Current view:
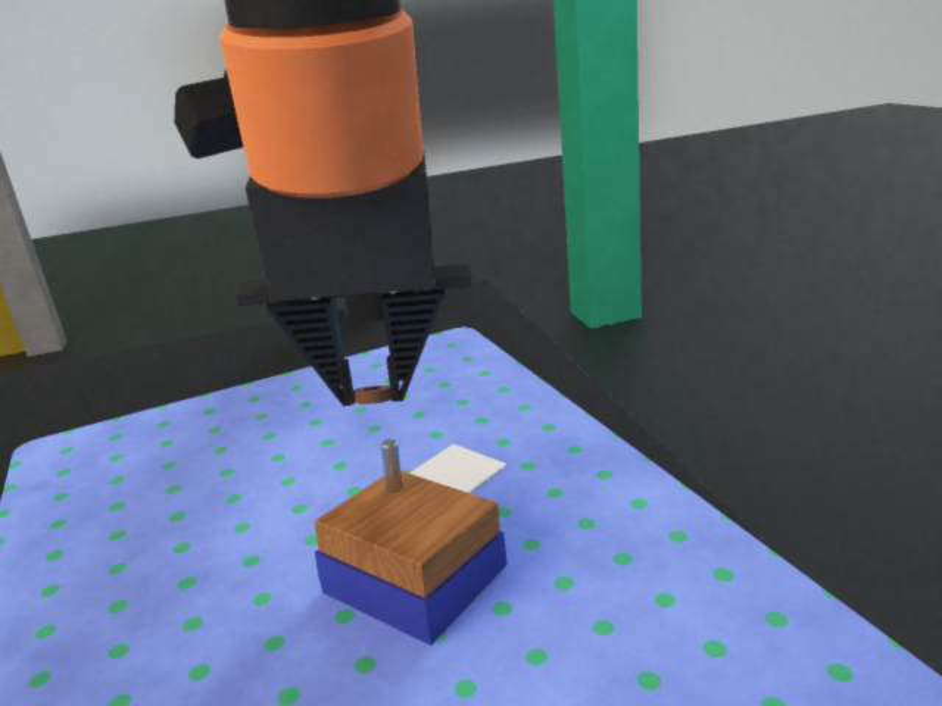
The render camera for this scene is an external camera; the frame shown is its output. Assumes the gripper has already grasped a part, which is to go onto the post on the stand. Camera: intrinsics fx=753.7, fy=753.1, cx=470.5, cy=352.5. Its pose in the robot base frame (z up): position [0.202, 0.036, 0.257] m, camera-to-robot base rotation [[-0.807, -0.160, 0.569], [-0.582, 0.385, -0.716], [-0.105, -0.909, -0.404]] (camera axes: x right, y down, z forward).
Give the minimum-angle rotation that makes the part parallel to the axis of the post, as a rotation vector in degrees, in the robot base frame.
[-10, -9, -1]
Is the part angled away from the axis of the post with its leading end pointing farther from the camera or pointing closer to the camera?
closer
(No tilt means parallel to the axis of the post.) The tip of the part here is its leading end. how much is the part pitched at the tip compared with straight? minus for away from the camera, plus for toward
+14°
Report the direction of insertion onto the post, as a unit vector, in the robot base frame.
[0.00, 0.08, -1.00]
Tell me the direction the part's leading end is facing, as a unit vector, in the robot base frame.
[-0.16, 0.25, -0.96]
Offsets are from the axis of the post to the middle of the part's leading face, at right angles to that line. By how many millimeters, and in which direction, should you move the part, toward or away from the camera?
3 mm toward the camera
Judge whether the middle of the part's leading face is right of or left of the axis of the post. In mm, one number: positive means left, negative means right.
6
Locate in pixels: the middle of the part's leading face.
(373, 400)
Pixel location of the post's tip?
(389, 442)
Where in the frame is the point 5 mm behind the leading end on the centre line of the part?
(372, 390)
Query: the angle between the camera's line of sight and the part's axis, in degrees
80°
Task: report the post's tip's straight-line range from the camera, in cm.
38.6 cm
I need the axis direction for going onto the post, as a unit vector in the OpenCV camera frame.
[0.06, 0.94, 0.35]
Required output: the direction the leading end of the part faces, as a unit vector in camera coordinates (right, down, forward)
[0.08, 0.99, 0.12]
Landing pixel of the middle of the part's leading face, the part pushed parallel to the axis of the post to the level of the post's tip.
(378, 441)
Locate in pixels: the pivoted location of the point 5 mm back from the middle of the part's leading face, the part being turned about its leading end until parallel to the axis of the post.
(372, 391)
